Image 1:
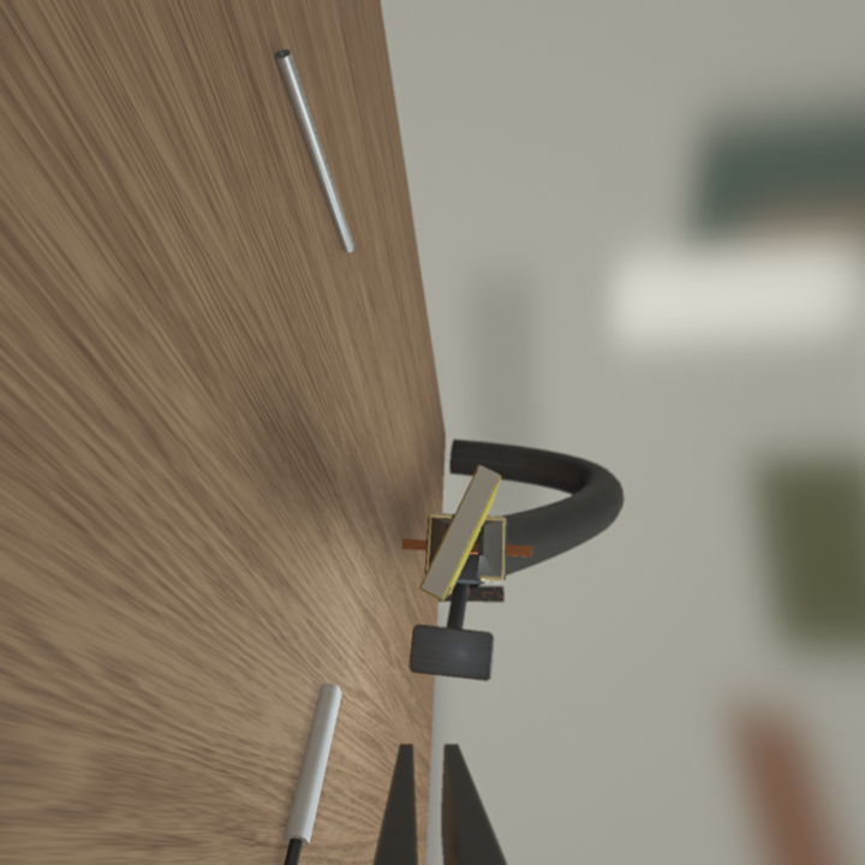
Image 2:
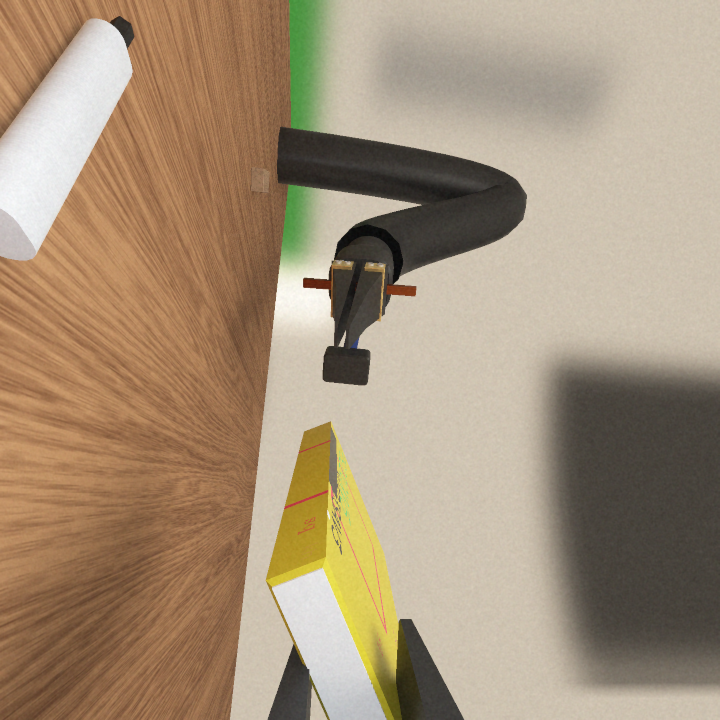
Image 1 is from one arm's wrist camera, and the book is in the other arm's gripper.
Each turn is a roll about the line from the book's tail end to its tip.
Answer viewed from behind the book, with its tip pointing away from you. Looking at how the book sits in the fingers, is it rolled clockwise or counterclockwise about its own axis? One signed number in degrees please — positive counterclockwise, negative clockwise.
+23.0

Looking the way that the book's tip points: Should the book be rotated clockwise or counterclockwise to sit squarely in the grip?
clockwise

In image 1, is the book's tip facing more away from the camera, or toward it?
toward

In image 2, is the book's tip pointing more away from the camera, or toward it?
away
